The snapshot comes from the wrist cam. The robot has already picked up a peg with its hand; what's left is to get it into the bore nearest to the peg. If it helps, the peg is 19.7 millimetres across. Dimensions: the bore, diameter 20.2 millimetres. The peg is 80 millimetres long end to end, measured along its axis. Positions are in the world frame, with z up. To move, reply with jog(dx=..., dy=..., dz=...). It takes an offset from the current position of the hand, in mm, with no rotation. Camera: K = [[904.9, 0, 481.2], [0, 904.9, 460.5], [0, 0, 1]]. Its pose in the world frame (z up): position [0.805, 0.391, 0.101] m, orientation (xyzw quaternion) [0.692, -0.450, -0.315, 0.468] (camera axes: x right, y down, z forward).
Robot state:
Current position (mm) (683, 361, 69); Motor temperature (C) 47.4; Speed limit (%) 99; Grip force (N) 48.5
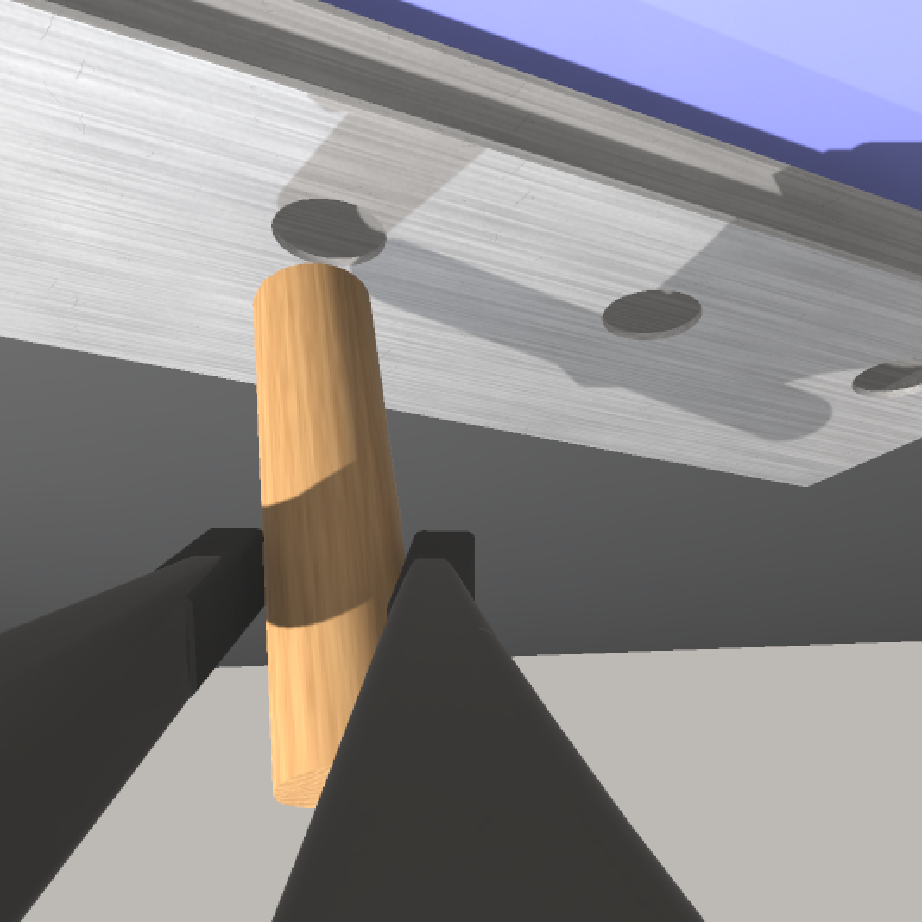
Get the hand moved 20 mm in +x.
jog(dx=20, dy=0, dz=0)
